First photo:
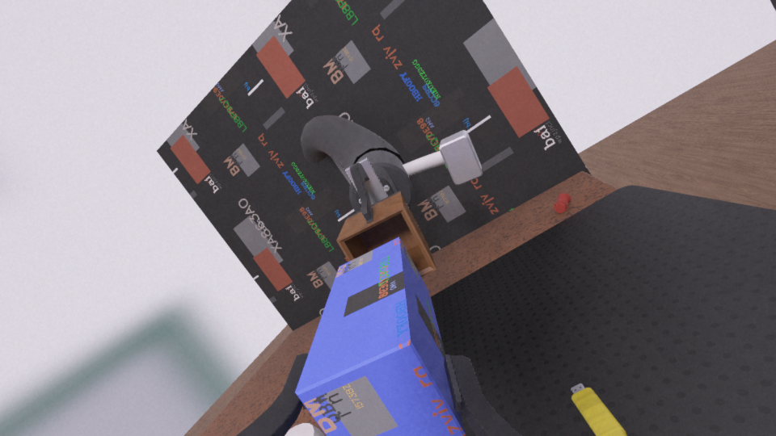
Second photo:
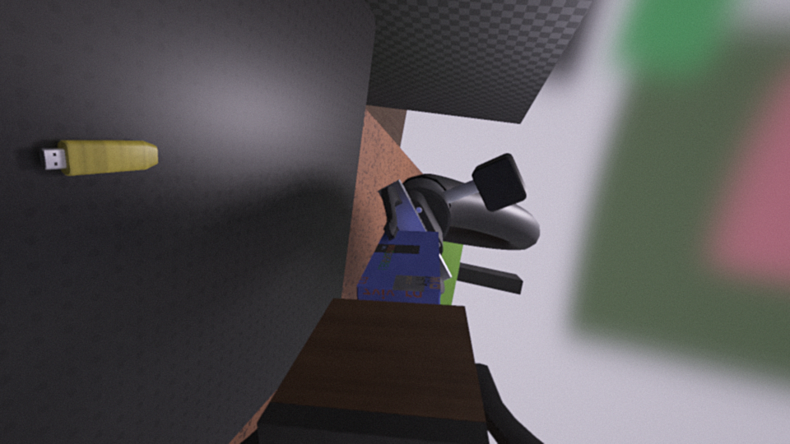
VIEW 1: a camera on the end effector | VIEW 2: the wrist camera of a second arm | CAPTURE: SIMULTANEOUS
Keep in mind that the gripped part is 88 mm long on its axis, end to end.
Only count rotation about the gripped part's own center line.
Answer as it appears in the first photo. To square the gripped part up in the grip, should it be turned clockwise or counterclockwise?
Clockwise
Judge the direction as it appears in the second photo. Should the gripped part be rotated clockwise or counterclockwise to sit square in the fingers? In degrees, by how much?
29° counterclockwise
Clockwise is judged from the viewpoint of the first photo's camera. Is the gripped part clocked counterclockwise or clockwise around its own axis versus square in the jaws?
Counterclockwise
